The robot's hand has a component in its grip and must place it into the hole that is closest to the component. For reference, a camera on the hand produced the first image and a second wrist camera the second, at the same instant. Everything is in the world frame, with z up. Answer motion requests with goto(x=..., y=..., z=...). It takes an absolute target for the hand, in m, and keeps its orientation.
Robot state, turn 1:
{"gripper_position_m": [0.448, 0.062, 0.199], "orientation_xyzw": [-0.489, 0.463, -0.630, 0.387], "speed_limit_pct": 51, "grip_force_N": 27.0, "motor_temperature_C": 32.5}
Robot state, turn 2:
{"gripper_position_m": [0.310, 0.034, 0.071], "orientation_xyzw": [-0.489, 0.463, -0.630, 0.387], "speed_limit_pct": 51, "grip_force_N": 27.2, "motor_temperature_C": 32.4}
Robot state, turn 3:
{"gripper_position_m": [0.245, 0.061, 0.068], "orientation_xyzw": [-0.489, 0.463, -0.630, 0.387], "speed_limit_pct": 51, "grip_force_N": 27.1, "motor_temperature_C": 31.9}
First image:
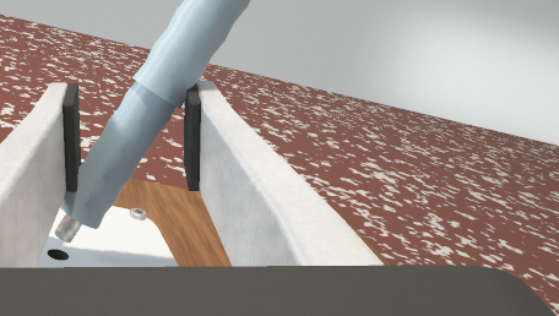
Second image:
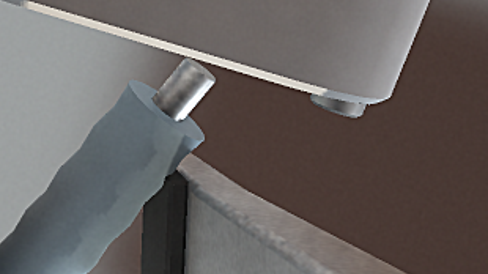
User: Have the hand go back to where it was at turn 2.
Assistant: goto(x=0.310, y=0.034, z=0.071)
